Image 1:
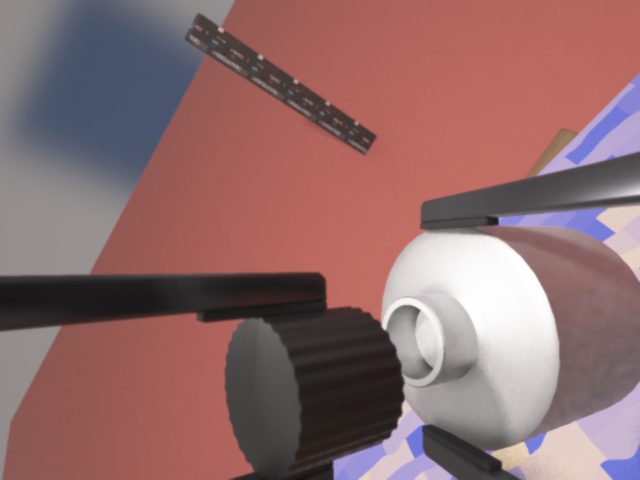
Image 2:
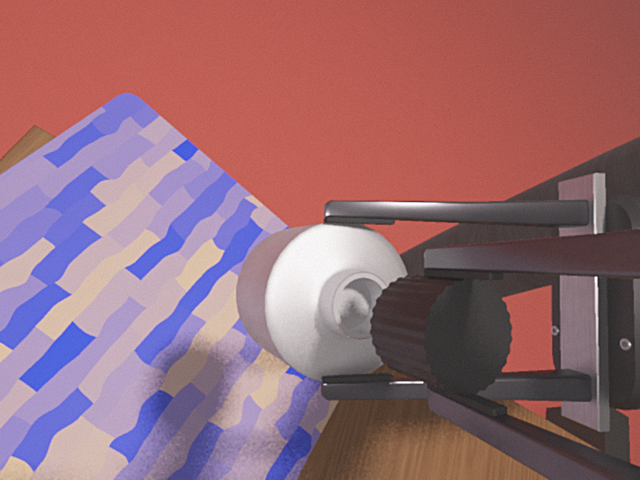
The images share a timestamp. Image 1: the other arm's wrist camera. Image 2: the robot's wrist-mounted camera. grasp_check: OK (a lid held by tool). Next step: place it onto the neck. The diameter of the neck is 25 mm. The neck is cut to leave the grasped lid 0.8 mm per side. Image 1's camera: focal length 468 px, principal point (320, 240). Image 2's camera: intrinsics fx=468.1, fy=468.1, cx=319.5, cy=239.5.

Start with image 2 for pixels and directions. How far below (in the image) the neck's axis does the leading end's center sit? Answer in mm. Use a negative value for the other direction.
2.7
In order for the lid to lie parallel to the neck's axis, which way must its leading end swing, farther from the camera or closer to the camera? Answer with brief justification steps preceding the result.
If it were straight, the lid would be seen about 35° from end-on
It's seen about 38° from end-on
Its back end leans 38 - 35 = 3° farther from the camera, so its leading end points closer to the camera
=> Farther
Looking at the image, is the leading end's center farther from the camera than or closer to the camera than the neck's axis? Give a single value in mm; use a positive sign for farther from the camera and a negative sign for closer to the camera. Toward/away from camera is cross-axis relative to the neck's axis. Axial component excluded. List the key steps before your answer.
Image 2: leading end at (411, 324), neck at (363, 305)
Image 1: leading end at (355, 374), neck at (410, 341)
Let g be the gap along the axis, d the offset away from image 2's camera, and s the offset downward in image 2
s ≈ 2.7 mm
In image 2 it looks 16.7 mm out along the axis: 0.48 g + 0.88 d - 0.01 s = 16.7
In image 1 it looks 14.2 mm out along the axis: 0.74 g - 0.6 d + 0.32 s = 14.2
Solving: g = 23.2 mm, d = 6.4 mm
=> 6.4
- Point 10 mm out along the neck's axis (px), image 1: (382, 346)
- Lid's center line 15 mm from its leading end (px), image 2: (442, 330)
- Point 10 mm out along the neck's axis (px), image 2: (376, 308)
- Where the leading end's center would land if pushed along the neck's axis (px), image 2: (376, 315)
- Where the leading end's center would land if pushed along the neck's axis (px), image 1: (425, 360)
